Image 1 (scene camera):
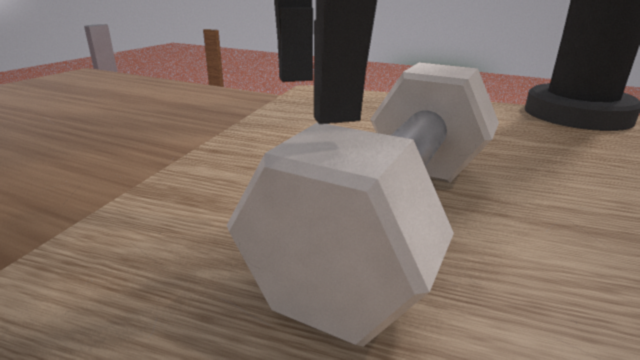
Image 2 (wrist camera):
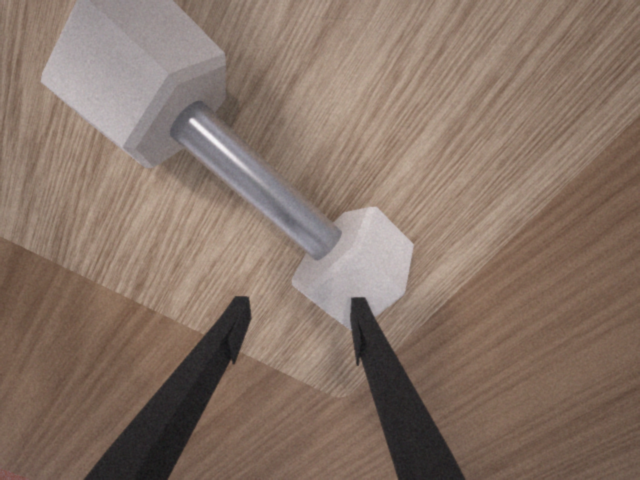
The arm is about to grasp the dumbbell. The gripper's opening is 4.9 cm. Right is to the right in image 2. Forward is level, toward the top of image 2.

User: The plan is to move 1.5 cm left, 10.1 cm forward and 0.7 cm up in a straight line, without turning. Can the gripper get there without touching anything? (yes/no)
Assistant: yes
